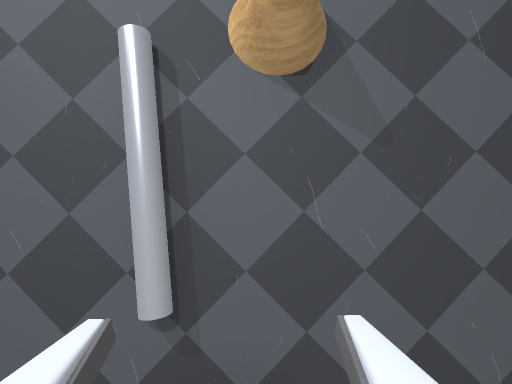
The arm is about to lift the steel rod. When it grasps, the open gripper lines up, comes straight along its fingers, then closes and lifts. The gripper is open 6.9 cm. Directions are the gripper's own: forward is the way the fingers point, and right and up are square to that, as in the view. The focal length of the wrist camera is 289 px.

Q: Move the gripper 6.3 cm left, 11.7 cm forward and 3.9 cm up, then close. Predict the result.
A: It's held firmly, and lifts cleanly.

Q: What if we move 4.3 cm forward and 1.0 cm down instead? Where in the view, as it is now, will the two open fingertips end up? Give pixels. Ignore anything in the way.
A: (160, 270) and (309, 267)

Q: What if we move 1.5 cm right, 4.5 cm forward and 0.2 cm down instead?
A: (191, 251) and (341, 249)

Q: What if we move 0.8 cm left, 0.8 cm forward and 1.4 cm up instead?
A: (92, 274) and (308, 271)
